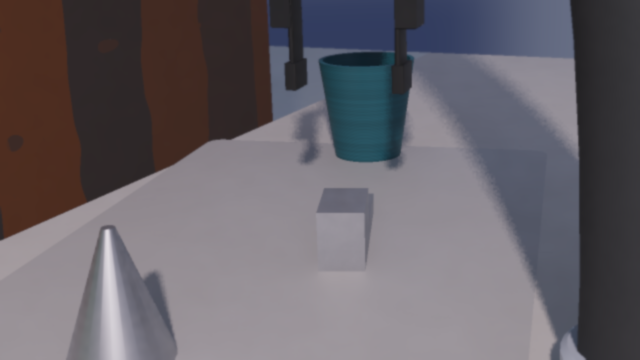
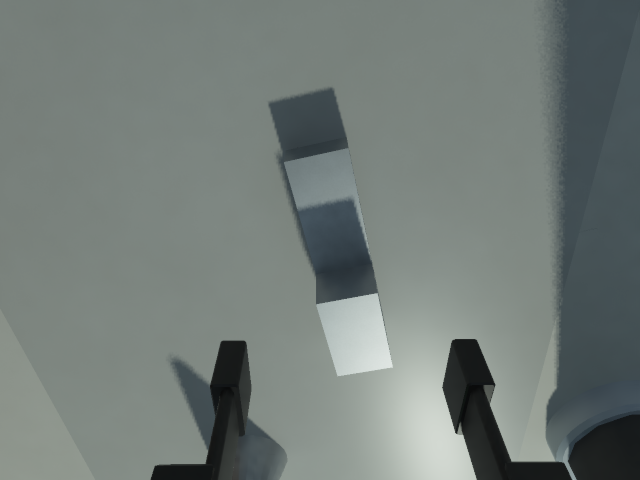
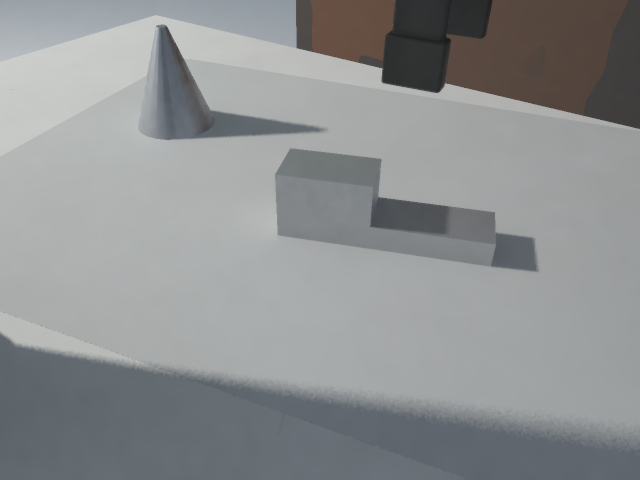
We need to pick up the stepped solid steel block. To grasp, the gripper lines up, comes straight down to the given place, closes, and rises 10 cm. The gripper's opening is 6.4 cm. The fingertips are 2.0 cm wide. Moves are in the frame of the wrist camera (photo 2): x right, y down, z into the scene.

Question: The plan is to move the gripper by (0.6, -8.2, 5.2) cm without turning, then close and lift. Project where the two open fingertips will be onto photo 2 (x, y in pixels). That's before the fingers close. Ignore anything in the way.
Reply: (281, 145) and (428, 145)

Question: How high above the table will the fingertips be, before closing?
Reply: 1.2 cm

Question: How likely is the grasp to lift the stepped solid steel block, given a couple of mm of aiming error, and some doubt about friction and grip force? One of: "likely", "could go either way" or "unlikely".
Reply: unlikely

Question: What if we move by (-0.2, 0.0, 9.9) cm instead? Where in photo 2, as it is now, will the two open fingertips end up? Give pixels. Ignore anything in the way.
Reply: (274, 315) and (393, 315)

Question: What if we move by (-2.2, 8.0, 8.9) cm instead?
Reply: (232, 474) and (356, 473)
